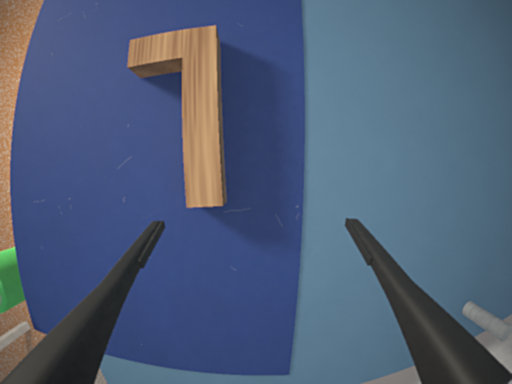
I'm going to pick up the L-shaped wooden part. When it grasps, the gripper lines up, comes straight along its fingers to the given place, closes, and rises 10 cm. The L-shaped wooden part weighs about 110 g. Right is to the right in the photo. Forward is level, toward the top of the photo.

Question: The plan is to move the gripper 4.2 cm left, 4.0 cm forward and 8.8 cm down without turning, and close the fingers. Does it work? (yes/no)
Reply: yes

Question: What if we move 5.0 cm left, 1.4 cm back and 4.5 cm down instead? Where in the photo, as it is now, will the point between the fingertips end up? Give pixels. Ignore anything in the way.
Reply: (185, 230)

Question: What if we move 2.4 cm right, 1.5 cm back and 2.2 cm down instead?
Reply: (292, 240)

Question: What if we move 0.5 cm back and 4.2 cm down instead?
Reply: (254, 220)

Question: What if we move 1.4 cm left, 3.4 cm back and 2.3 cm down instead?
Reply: (233, 269)
